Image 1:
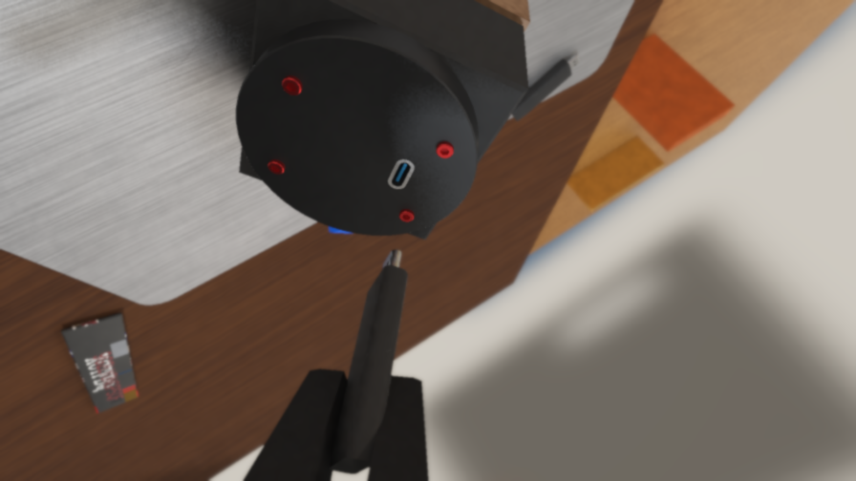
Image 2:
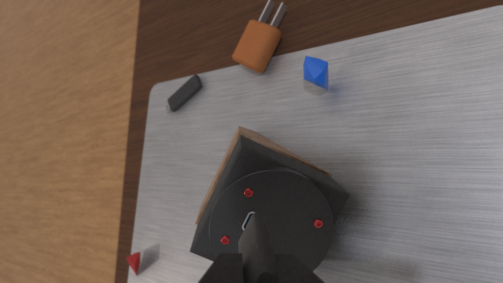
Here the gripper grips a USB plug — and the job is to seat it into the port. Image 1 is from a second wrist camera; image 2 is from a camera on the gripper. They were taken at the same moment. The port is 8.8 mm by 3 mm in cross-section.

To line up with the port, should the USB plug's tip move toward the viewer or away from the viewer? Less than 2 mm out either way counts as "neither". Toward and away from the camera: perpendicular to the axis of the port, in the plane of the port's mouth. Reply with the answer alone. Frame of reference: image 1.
toward
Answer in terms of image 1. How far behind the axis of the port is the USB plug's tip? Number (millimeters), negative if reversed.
8.4
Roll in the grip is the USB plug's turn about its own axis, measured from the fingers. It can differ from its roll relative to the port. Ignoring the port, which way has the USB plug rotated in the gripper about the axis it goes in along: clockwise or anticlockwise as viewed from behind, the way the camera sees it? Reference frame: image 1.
clockwise
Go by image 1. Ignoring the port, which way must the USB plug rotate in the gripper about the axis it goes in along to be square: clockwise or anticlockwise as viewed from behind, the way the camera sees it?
anticlockwise
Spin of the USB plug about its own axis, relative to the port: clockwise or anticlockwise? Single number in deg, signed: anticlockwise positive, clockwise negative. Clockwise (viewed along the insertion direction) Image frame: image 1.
-1.0
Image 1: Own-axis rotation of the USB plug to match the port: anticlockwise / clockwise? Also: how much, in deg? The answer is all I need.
anticlockwise, 1.0°
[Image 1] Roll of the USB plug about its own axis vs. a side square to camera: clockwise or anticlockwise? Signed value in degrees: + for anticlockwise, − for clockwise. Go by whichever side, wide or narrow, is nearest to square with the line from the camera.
-13.5
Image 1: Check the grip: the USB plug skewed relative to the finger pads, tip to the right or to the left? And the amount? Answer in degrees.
right, 0.6°
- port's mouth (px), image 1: (400, 174)
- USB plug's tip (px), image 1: (392, 258)
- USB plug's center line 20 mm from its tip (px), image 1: (377, 332)
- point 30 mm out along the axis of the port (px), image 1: (379, 266)
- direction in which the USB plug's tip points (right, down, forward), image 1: [0.11, -0.77, 0.63]
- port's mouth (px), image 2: (249, 221)
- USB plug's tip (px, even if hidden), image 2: (251, 222)
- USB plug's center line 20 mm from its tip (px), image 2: (253, 246)
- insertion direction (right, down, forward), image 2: [-0.05, -0.16, 0.99]
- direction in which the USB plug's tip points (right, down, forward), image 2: [-0.05, -0.14, 0.99]
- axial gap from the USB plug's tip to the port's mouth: 20.8 mm
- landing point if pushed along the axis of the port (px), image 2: (249, 204)
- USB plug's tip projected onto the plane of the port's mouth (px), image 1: (404, 199)
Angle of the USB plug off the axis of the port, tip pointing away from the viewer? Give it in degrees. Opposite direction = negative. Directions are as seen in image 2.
1.1
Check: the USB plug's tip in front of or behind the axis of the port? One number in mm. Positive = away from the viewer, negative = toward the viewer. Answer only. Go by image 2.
-8.7
